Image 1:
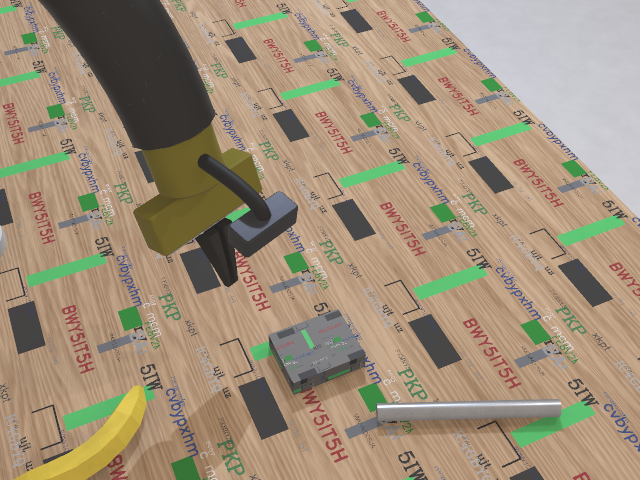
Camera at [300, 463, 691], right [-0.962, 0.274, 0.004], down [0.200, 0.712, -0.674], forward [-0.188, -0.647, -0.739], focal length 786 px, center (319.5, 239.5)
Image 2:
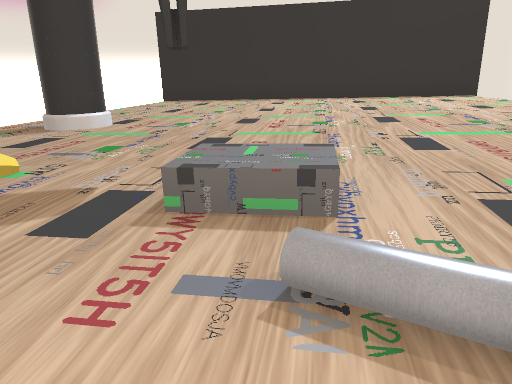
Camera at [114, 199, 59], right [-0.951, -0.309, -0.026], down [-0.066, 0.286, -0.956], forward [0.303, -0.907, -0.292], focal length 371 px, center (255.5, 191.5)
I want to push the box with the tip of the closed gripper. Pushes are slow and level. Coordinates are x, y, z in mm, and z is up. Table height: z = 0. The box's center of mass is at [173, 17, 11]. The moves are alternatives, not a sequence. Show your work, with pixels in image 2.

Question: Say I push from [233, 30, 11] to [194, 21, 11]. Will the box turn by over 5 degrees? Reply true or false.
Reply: Center of mass: [258, 173]
Path: [147, 174] to [219, 173]
Looking along the push, its line passes 1 mm left of the center of mass.
That leaves almost no lever to turn it.
Answer: false

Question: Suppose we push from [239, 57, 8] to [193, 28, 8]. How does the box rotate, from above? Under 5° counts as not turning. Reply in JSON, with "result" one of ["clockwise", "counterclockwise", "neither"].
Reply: Center of mass: [258, 173]
Path: [105, 192] to [215, 183]
The line of the push goes through the center of mass.
That leaves almost no lever to turn it.
Answer: {"result": "neither"}

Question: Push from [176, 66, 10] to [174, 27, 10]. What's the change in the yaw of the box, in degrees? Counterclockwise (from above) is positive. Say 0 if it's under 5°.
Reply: Center of mass: [258, 173]
Path: [217, 204] to [251, 180]
The line of the push goes through the center of mass.
That leaves almost no lever to turn it.
Answer: 0
